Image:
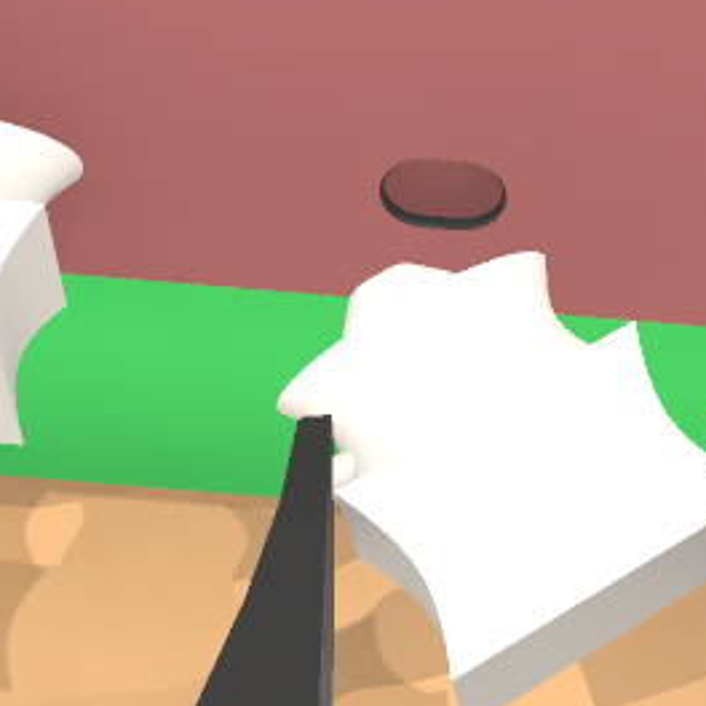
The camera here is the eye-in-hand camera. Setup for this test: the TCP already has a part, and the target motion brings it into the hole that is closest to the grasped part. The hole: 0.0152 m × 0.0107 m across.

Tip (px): [382, 288]
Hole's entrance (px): [442, 195]
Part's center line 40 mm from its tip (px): [586, 576]
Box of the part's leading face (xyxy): [348, 263, 416, 313]
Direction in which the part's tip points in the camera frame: [-0.51, -0.74, 0.45]
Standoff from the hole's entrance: 24 mm
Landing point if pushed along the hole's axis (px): [398, 145]
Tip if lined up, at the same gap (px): [432, 338]
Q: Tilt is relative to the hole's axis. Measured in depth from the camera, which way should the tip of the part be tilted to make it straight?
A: Away from the camera
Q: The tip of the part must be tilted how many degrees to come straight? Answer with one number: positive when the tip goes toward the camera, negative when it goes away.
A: -5°
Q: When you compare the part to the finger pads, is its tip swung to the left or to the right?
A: Left
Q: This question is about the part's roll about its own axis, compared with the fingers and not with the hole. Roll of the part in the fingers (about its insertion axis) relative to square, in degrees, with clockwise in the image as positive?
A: -6°
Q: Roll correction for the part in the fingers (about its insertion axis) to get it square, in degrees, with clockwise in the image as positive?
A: 6°
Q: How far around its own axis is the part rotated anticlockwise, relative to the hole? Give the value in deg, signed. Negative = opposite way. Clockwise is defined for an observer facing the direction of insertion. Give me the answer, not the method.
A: 11
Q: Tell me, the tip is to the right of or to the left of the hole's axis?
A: Left
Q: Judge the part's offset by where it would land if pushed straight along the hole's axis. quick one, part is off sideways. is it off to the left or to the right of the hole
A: to the left
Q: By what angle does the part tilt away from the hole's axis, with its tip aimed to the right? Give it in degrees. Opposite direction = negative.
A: -34
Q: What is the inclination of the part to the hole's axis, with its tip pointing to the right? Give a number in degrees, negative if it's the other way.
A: -34
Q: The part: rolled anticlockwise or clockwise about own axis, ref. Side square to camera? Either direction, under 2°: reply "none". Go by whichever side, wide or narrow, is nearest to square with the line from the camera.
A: Clockwise
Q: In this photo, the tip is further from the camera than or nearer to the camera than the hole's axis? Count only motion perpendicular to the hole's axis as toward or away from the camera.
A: Nearer
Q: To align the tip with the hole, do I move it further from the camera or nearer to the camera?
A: Further
